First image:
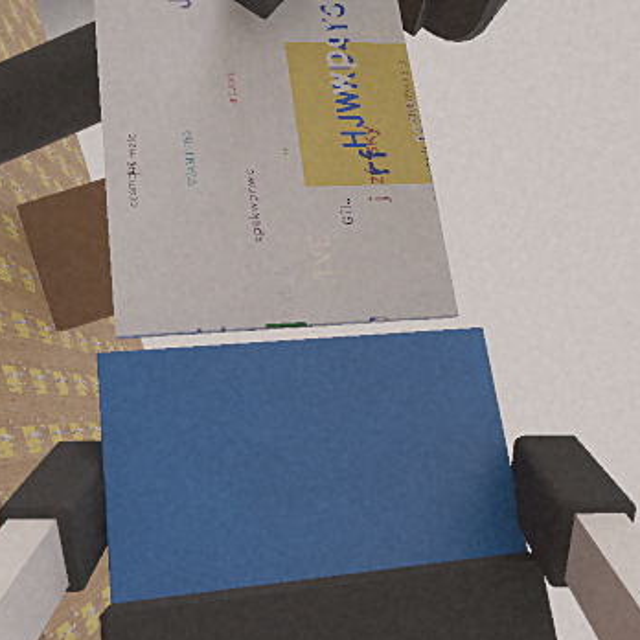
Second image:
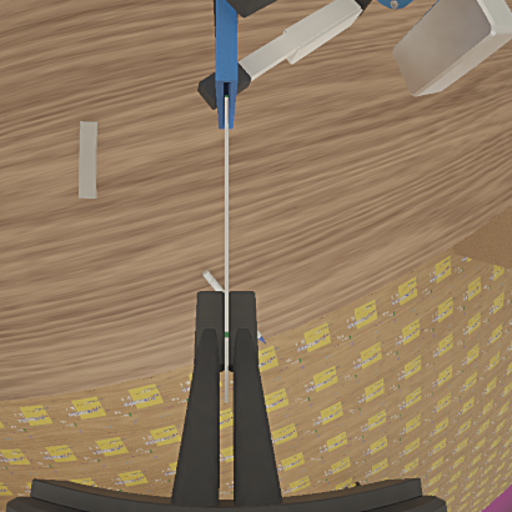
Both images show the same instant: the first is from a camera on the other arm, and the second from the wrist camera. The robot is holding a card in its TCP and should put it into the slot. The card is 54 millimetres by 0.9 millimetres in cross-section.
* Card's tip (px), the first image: x=294, y=327
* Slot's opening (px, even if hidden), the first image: x=296, y=347
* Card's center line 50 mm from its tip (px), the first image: x=259, y=61
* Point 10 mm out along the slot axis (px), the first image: x=289, y=288
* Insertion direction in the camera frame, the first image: [0.13, 0.96, -0.24]
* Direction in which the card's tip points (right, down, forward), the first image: [0.13, 0.96, -0.24]
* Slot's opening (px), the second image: x=226, y=110
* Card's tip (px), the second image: x=226, y=119
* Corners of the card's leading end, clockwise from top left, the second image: x=224, y=96, x=228, y=96, x=227, y=134, x=224, y=134
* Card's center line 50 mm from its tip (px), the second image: x=226, y=267
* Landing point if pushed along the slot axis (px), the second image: x=226, y=110
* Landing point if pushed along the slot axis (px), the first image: x=296, y=347
